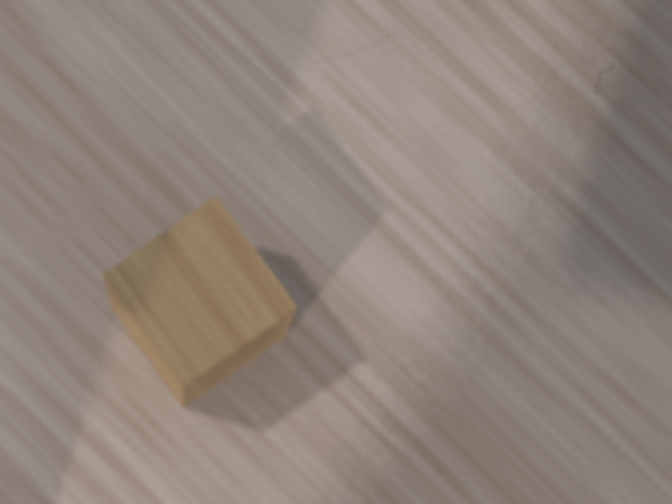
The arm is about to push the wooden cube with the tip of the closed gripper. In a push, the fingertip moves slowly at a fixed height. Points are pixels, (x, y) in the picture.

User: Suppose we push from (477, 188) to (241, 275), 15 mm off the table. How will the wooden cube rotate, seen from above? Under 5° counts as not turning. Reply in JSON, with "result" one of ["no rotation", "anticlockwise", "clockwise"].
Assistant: {"result": "no rotation"}
